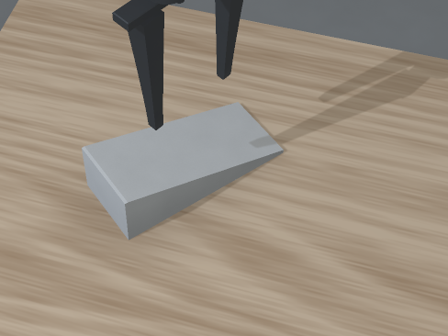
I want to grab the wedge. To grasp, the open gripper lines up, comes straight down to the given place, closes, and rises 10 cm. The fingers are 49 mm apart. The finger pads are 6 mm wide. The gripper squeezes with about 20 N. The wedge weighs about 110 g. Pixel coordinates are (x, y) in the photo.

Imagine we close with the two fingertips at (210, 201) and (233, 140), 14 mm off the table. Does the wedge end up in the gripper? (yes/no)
no
